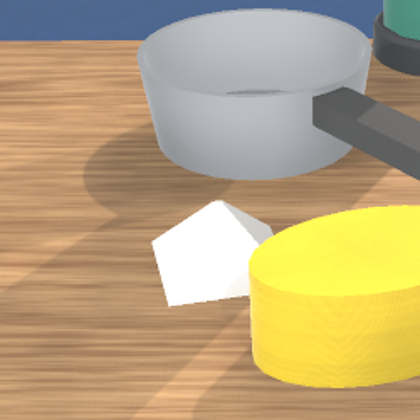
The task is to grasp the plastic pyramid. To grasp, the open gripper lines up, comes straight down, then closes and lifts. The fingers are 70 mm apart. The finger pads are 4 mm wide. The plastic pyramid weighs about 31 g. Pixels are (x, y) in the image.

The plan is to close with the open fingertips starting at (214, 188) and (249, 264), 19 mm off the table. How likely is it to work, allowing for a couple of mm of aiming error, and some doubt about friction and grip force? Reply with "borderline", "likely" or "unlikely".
unlikely
